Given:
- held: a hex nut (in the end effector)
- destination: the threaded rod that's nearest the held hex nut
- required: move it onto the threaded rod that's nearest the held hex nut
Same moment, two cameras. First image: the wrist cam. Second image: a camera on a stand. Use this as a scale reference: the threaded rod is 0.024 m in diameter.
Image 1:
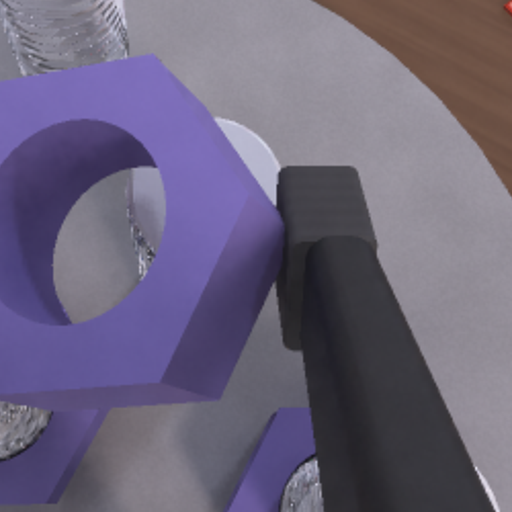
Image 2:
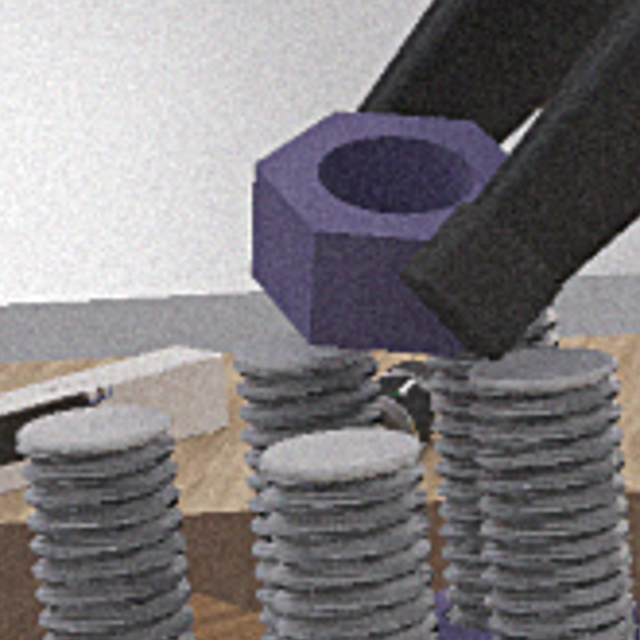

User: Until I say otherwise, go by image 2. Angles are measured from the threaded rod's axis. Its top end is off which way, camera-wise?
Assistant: Toward the camera.
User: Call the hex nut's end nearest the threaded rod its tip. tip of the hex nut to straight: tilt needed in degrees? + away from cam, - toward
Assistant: -19°
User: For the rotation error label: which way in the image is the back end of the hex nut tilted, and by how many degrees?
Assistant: Right, 7°
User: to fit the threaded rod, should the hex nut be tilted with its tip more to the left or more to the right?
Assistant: right
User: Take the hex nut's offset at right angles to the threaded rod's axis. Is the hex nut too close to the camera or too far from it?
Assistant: Too close
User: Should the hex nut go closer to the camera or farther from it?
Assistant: Farther
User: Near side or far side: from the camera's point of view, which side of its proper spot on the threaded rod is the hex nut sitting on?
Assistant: Near side
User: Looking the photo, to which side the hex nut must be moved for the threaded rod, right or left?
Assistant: Left
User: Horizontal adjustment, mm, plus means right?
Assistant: -14.5 mm
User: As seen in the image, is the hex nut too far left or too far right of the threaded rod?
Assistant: Too far right
